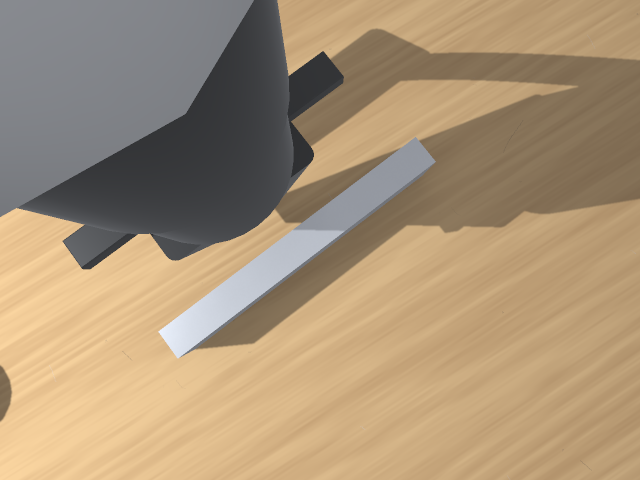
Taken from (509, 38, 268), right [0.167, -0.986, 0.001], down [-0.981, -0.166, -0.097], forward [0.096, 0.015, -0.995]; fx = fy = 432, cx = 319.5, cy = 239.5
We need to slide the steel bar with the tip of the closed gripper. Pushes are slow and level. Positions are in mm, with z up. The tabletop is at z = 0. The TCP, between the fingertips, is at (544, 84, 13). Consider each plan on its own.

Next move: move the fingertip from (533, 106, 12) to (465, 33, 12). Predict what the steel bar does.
It slides, and turns counterclockwise by about 45° (seen from above).

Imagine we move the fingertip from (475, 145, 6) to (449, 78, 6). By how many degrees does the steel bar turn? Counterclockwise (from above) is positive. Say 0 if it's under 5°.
27
